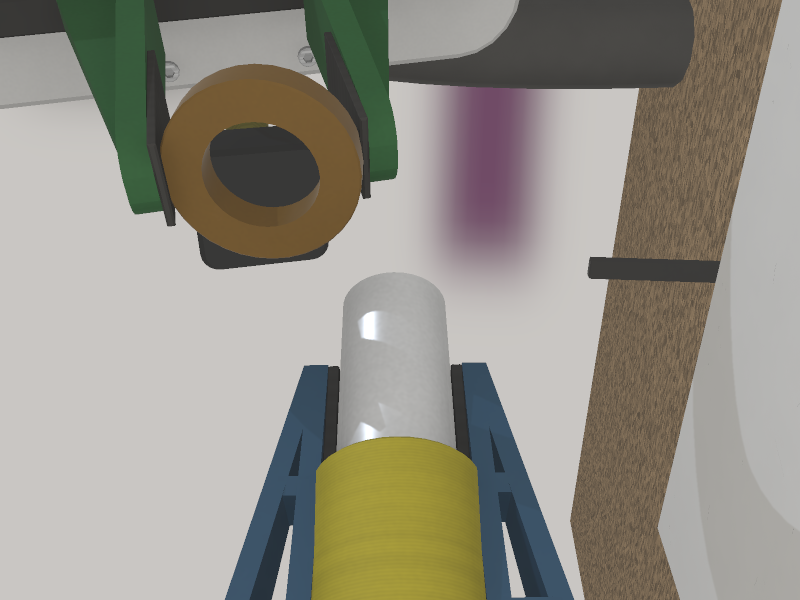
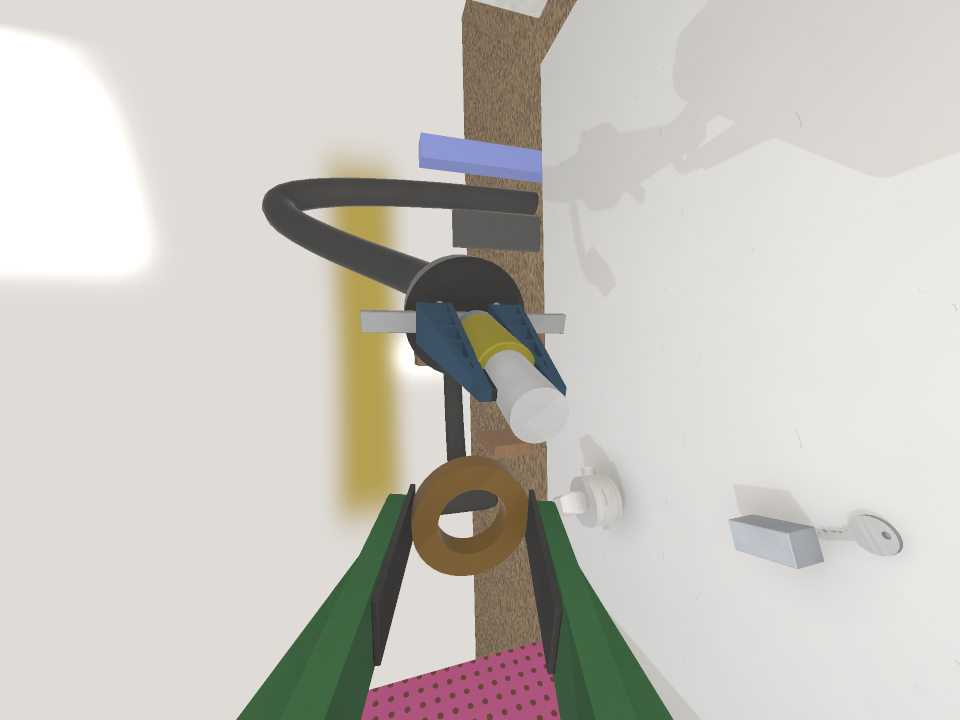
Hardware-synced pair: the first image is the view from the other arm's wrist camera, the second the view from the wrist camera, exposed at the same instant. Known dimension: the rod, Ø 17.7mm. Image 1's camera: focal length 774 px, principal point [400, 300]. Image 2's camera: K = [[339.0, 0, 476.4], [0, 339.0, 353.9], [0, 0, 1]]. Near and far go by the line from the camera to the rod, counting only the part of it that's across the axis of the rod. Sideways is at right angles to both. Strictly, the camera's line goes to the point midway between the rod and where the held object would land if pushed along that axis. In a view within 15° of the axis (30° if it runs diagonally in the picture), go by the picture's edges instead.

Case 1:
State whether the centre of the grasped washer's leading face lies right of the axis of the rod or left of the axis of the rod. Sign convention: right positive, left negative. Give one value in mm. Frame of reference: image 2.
-29

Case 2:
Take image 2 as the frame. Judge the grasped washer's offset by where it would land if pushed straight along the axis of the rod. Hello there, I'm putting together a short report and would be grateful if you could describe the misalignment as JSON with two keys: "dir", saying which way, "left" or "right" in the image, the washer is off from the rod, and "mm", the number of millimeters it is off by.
{"dir": "left", "mm": 29}

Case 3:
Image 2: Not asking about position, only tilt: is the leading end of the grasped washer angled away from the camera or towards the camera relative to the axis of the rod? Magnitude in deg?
7° away

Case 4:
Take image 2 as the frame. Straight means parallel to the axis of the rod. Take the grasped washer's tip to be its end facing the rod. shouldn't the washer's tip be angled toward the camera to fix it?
yes

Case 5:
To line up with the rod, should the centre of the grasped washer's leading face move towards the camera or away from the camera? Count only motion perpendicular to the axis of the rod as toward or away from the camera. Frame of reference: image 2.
towards

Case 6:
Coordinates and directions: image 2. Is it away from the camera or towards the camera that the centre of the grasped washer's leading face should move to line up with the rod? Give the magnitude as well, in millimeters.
13 mm towards

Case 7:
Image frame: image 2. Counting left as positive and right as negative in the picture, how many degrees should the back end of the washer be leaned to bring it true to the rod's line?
5°

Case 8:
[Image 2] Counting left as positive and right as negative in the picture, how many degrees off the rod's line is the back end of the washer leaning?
-5°

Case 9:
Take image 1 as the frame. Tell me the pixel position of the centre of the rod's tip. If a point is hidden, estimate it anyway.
[394, 308]

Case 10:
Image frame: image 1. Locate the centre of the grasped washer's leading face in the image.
[261, 176]

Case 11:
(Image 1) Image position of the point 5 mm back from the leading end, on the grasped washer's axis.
[265, 161]

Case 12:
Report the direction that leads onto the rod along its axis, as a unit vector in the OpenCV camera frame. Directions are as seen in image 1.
[0.02, 0.73, -0.69]

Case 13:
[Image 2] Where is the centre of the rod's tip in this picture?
[539, 416]

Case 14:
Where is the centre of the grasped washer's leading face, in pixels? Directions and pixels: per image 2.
[468, 508]

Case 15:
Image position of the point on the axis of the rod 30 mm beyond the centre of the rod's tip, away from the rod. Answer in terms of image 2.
[596, 489]

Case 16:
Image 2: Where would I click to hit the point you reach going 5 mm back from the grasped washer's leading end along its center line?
[472, 519]

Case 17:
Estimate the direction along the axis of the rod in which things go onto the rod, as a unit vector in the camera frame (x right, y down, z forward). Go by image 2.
[-0.20, -0.32, 0.93]

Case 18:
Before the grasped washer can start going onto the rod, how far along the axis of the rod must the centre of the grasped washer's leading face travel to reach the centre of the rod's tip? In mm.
6 mm

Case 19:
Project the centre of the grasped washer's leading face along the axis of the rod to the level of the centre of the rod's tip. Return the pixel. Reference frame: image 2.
[464, 493]

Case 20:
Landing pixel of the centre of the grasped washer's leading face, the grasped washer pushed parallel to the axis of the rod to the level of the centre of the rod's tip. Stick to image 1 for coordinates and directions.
[256, 200]
